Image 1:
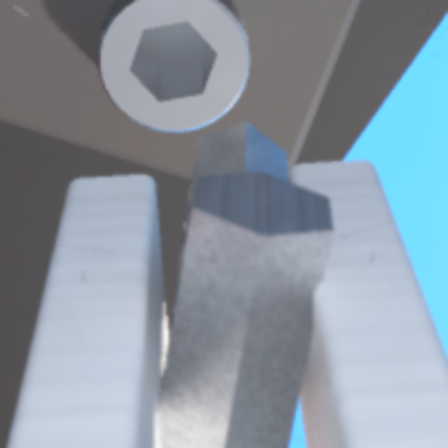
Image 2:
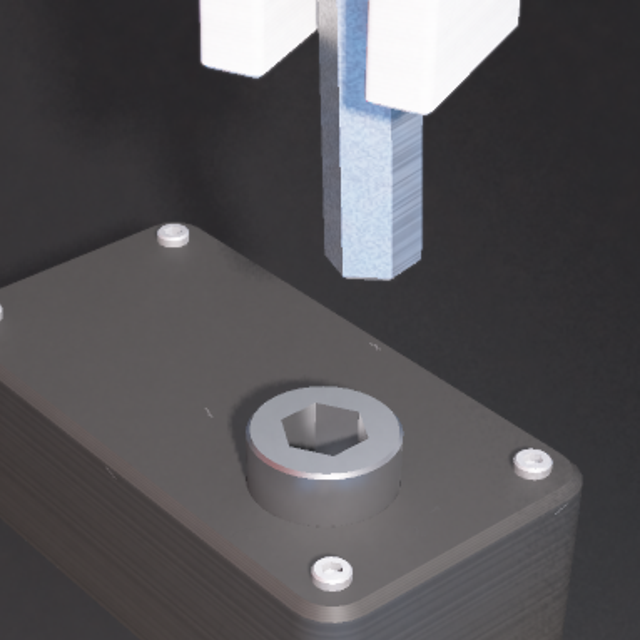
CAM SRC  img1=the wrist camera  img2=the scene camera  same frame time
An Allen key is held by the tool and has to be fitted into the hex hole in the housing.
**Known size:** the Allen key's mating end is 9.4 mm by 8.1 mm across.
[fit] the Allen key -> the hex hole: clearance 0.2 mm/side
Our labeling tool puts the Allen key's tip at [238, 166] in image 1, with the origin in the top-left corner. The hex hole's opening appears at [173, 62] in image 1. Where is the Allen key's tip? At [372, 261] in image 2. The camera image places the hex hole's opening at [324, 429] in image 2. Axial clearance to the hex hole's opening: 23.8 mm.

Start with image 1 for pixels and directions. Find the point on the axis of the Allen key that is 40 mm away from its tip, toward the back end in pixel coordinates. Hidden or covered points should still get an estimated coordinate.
[226, 418]
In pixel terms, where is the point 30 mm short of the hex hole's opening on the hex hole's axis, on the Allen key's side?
[169, 168]
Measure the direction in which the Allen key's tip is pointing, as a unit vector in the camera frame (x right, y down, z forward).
[0.03, -0.28, 0.96]
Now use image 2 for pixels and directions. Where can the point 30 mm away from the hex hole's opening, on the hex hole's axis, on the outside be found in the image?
[330, 177]
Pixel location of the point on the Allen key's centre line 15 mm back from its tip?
[371, 117]
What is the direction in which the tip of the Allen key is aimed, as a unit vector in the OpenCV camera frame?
[0.06, 0.81, 0.59]
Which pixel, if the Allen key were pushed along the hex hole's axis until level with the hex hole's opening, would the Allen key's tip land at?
[364, 459]
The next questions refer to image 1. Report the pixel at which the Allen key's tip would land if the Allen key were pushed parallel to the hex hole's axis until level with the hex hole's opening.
[230, 83]
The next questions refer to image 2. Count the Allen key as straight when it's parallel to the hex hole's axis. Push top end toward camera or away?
toward
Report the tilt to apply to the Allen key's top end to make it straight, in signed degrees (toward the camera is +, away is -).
+2°
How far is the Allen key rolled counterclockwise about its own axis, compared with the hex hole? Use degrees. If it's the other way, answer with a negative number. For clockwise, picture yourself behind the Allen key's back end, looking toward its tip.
10
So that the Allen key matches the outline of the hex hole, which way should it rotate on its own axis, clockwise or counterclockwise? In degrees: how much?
clockwise, 10°
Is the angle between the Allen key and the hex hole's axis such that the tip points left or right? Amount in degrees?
right, 3°
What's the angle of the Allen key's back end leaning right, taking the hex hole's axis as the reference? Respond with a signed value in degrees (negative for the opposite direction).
-3
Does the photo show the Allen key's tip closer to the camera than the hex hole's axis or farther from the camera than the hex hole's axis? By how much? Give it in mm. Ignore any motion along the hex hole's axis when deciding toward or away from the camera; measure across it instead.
closer, 5.1 mm
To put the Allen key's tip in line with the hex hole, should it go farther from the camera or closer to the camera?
farther
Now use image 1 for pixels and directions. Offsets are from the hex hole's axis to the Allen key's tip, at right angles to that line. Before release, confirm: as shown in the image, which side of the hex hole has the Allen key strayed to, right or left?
Right
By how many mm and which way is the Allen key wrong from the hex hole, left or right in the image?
6.2 mm right
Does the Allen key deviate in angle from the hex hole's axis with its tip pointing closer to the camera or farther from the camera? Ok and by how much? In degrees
farther, 1°
